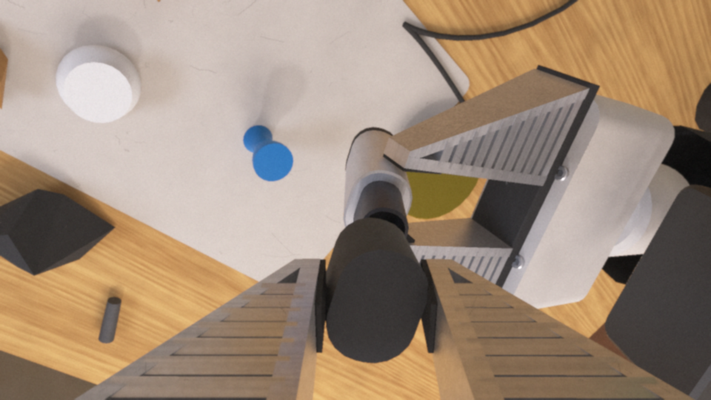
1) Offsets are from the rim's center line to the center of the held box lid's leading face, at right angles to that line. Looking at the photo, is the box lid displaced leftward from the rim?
Yes

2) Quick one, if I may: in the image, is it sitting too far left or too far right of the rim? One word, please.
left

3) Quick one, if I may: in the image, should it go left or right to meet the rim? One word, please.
right

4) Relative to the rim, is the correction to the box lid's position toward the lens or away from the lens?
Away from the lens

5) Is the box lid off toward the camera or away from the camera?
toward the camera

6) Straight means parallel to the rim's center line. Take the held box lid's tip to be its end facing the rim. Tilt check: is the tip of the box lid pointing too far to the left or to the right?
left

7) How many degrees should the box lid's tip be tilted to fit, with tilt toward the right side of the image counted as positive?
4°

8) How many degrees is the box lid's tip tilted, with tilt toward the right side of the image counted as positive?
-4°

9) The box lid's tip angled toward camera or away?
away

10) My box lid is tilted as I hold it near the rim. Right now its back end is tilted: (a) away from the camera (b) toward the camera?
b

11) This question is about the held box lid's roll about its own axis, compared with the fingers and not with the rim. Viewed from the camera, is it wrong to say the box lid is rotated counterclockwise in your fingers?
Yes

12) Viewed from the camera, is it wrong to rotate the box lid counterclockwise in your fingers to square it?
No

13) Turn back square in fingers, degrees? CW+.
-17°
